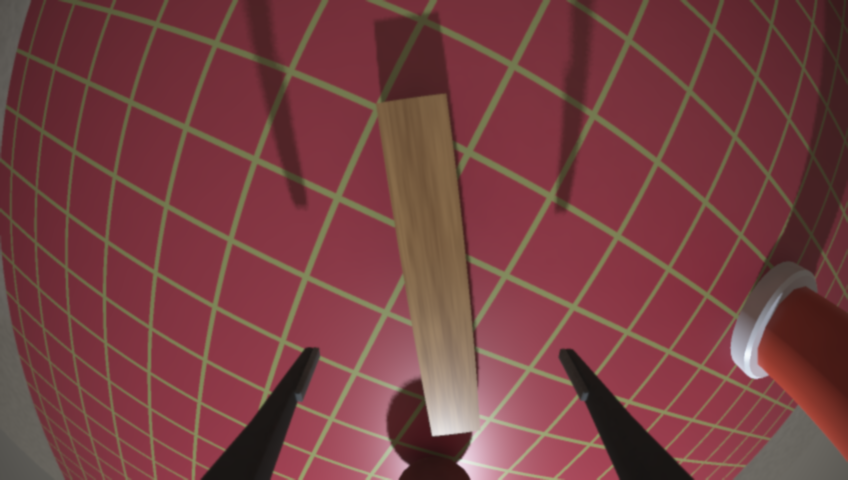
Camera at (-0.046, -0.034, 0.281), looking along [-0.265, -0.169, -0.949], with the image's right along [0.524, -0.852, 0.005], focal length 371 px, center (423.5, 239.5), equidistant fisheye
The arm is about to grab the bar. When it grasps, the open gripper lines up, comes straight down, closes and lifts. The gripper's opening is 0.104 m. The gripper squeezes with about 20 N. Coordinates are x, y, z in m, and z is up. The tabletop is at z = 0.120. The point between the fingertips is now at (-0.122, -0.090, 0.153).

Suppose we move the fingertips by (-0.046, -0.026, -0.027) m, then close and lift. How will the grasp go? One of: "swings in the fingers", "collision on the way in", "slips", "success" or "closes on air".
success
